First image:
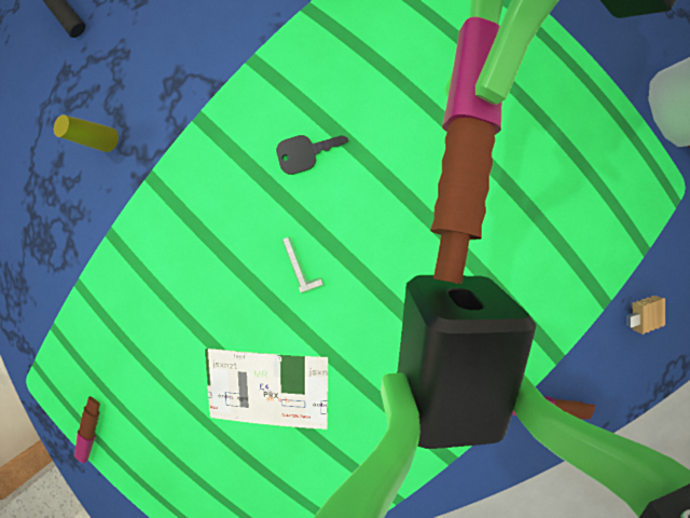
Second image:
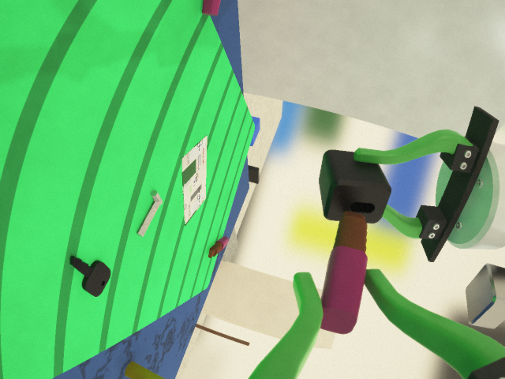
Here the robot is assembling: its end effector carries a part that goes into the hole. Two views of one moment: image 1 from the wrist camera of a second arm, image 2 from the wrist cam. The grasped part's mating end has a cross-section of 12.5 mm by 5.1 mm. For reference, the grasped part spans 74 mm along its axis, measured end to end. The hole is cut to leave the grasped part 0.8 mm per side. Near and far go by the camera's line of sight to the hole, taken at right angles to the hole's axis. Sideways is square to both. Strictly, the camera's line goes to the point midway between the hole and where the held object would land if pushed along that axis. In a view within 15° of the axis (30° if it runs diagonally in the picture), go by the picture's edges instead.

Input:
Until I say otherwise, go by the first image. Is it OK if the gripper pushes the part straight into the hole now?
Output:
No. Swing the part's tail end 3.9 deg left and 18.5 deg closer to the camera, pivoting on its tip. Move the part 5.2 mm right and 2.8 mm closer to the camera. Then guide it straight in.
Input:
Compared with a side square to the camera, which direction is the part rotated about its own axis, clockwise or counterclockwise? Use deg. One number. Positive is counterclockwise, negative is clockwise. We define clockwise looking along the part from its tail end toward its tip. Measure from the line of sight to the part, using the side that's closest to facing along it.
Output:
18.7
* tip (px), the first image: (446, 281)
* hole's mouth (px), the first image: (465, 298)
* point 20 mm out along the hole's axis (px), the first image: (475, 218)
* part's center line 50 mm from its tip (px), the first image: (474, 99)
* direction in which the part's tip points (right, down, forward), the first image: [-0.19, 0.98, 0.00]
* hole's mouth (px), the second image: (362, 208)
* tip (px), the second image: (354, 216)
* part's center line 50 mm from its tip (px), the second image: (345, 275)
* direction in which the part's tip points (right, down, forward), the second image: [0.38, -0.37, 0.85]
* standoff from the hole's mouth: 2.9 mm
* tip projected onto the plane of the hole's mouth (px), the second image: (353, 213)
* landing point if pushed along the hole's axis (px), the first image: (445, 291)
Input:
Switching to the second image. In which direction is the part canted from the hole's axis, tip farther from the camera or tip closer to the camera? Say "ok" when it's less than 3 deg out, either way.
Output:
farther
